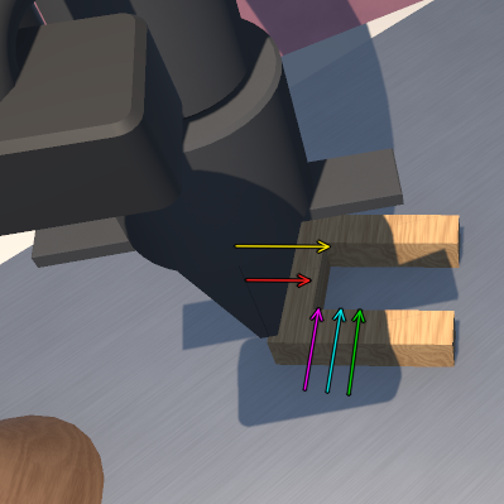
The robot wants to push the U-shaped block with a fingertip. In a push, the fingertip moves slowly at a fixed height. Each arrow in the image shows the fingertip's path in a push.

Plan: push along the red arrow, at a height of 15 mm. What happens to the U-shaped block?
It slides along with almost no turn.
